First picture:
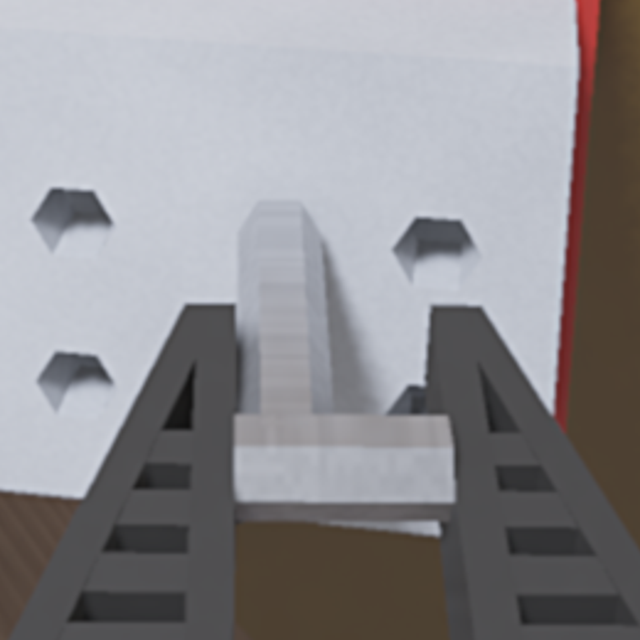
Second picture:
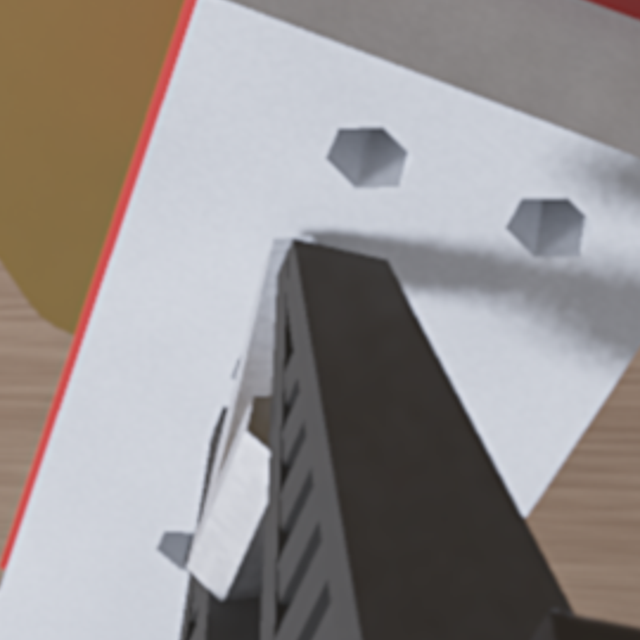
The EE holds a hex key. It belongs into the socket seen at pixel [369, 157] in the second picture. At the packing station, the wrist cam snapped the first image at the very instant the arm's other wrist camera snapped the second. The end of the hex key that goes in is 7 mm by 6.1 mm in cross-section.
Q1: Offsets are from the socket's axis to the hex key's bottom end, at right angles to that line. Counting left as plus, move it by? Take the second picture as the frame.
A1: -3.1 mm
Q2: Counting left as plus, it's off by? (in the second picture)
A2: 3.1 mm
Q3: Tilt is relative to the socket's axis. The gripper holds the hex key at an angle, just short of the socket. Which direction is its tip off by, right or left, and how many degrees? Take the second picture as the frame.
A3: Left, 3 degrees
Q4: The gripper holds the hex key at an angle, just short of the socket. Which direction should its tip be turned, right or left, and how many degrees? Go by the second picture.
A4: Right, 3 degrees
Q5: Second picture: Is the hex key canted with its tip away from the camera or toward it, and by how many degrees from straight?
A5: Tip away from the camera, 8°
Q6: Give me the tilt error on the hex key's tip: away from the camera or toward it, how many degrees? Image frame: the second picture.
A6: Away from the camera, 8°
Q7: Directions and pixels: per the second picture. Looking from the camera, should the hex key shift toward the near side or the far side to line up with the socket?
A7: Near side
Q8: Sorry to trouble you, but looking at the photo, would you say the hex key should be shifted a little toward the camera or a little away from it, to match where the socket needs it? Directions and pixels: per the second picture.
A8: toward
